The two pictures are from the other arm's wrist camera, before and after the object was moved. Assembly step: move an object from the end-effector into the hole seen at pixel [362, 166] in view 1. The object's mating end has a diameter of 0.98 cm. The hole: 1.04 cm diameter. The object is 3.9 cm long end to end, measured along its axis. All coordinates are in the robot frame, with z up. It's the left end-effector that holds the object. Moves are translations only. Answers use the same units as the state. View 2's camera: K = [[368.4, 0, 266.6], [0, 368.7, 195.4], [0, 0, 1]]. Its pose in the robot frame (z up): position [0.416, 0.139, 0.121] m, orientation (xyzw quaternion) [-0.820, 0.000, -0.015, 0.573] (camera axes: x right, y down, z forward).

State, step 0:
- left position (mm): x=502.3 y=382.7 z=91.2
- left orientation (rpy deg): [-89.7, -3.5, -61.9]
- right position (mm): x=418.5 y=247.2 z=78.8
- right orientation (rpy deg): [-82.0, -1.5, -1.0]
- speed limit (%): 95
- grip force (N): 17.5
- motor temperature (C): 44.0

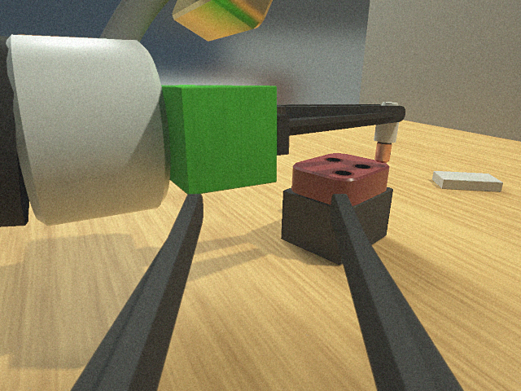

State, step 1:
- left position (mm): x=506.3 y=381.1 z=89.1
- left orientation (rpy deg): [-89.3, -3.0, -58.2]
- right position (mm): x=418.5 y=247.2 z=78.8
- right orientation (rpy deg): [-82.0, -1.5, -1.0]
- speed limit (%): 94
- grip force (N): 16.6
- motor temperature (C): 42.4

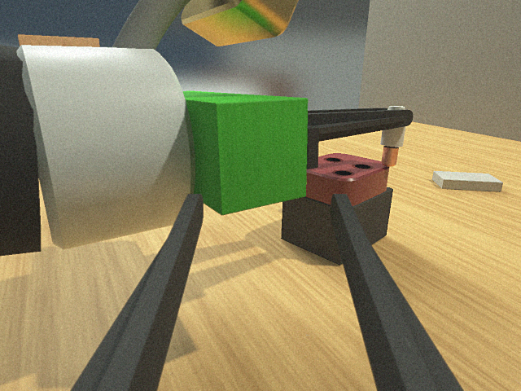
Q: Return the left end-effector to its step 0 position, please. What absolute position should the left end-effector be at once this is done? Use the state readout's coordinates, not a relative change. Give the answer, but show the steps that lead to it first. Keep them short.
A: Now at x=506.3 y=381.1 z=89.1
Move by x=-4.0 y=1.6 z=2.1
x: 506.3 - 4.0 = 502.3
y: 381.1 + 1.6 = 382.7
z: 89.1 + 2.1 = 91.2
Answer: x=502.3 y=382.7 z=91.2
